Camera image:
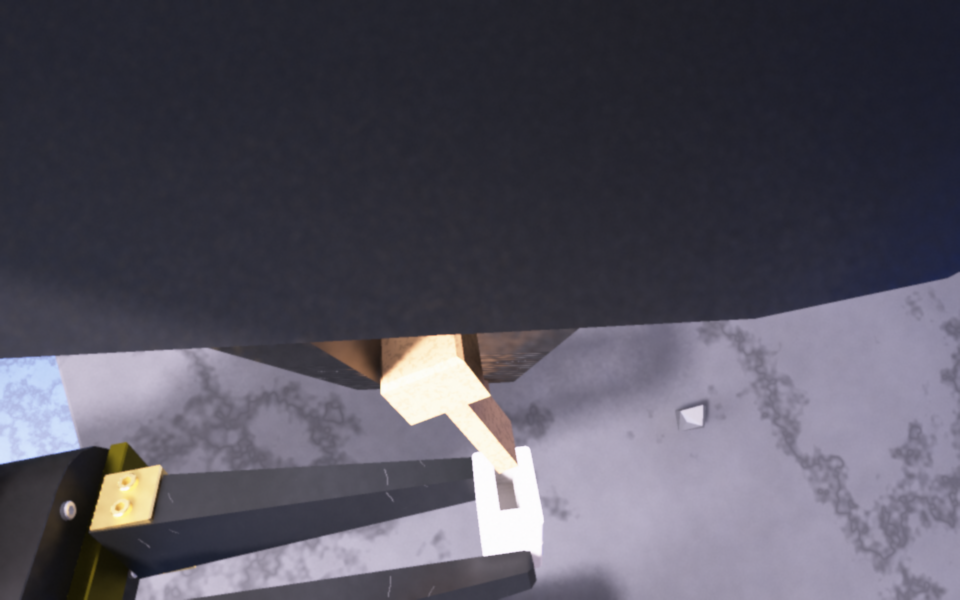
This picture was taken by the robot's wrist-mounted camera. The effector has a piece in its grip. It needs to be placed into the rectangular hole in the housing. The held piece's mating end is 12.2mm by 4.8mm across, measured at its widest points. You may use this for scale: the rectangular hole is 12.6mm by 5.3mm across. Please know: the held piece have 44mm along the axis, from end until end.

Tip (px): [505, 447]
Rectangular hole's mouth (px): [506, 487]
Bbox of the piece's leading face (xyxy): [492, 421, 519, 473]
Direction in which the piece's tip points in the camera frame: [0.40, 0.61, 0.68]
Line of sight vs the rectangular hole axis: 31 degrees
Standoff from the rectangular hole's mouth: 22.3 mm
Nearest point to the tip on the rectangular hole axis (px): [504, 436]
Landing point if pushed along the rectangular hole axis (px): [507, 497]
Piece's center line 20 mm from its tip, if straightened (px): [503, 393]
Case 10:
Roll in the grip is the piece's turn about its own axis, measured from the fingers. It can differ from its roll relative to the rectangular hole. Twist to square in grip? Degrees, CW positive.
+5°
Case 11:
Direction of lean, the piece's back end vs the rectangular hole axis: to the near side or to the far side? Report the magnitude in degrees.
4 degrees to the near side
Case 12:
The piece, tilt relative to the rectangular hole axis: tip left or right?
Right
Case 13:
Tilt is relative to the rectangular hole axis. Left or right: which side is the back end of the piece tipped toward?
Left
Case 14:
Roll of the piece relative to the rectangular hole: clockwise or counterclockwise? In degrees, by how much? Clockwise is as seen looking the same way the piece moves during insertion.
0 degrees
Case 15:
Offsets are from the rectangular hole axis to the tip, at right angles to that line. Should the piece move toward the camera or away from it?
away
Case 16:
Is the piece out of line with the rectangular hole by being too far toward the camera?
Yes
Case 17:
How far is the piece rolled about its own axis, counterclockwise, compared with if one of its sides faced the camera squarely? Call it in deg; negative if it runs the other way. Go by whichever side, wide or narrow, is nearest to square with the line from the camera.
-25
